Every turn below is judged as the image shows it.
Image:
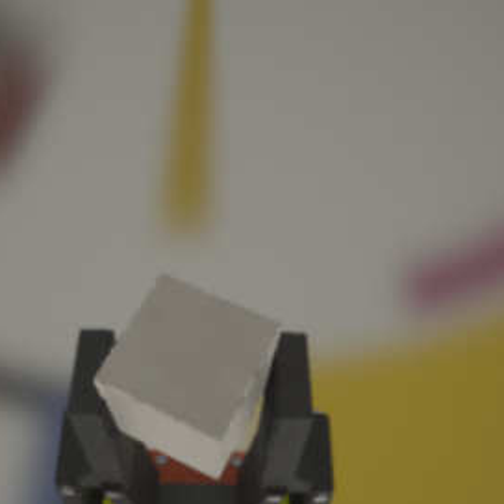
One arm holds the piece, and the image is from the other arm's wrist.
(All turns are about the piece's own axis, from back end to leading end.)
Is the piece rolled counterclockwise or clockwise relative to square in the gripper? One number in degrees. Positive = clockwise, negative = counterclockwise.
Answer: +26
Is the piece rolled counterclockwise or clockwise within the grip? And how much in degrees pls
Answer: Clockwise, 26 degrees
